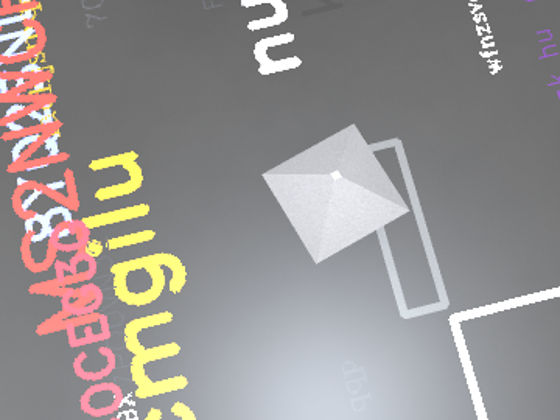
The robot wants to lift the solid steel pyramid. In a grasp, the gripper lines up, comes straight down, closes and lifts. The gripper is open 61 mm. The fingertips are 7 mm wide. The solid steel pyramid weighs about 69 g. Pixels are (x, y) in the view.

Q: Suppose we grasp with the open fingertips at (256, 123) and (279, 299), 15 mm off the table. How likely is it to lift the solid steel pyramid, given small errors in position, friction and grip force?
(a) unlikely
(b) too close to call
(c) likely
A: a
